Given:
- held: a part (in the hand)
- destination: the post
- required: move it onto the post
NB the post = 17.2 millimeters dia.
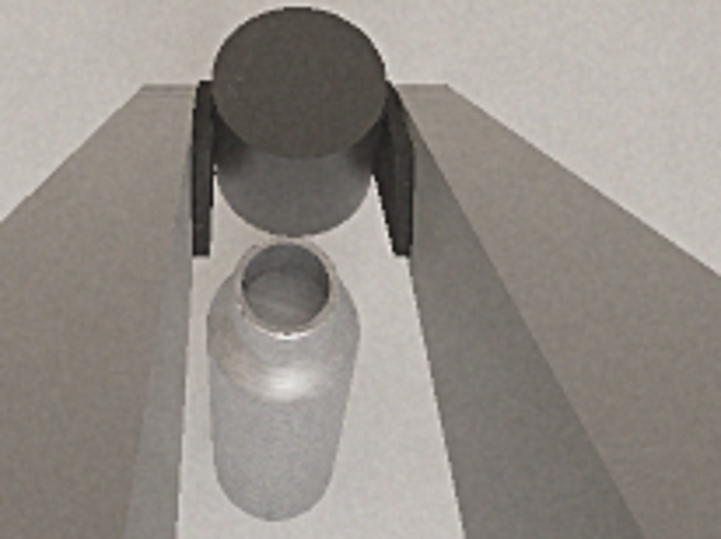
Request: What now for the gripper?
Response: It's lined up and straight, so guide it straight on.
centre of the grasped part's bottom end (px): (293,164)
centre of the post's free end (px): (286,284)
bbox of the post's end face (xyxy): [232, 234, 339, 337]
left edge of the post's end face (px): (232,280)
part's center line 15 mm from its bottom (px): (297,108)
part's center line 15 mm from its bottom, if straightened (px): (297,108)
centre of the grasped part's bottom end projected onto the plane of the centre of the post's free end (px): (285,284)
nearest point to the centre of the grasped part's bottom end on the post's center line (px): (294,164)
